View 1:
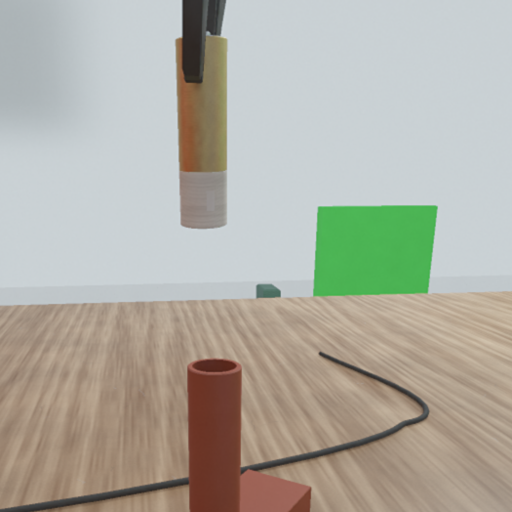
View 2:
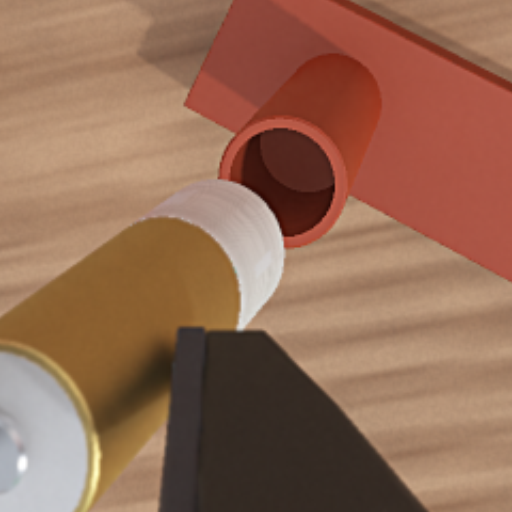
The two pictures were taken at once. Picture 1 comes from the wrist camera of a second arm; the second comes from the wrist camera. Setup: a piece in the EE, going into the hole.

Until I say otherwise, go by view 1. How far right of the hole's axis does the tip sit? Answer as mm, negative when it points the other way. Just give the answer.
-3.2
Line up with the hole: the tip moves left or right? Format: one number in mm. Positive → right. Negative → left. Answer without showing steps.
3.2
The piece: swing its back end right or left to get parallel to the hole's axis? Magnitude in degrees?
0°
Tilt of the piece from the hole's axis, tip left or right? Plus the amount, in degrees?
0°
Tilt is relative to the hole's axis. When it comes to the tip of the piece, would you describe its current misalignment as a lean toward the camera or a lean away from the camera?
Away
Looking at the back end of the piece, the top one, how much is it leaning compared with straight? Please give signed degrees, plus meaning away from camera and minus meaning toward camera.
-6°
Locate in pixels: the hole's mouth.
(214, 365)
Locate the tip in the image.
(203, 225)
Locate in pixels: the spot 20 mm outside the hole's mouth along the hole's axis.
(214, 305)
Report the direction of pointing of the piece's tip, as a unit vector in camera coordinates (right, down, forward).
[0.01, 0.91, 0.41]
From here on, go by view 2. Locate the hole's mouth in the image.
(281, 182)
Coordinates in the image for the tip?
(219, 247)
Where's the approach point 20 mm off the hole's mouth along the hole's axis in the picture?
(258, 218)
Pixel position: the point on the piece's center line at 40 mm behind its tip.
(60, 393)
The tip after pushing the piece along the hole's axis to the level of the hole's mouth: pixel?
(282, 158)
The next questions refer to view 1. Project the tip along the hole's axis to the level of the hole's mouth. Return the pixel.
(204, 365)
